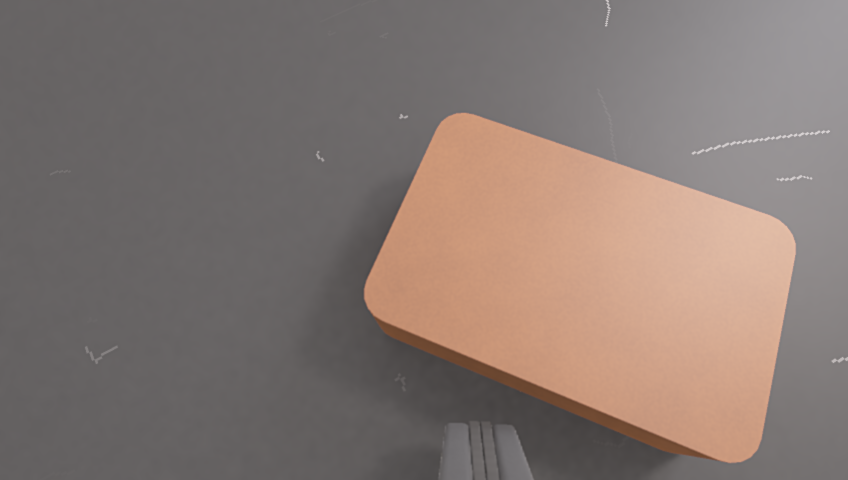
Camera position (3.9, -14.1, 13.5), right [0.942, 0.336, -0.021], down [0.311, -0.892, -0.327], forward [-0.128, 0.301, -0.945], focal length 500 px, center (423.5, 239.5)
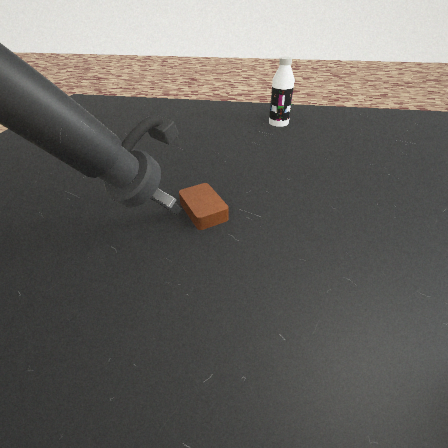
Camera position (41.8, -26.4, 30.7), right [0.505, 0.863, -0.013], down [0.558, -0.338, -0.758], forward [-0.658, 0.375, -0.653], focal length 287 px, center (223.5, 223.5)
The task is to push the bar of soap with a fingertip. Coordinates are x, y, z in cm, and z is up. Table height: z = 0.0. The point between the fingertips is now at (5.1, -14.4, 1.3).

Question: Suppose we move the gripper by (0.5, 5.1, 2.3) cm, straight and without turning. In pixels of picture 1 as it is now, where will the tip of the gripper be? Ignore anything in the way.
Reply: (580, 218)

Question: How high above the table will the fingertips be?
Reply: 3.6 cm

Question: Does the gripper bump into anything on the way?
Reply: Yes
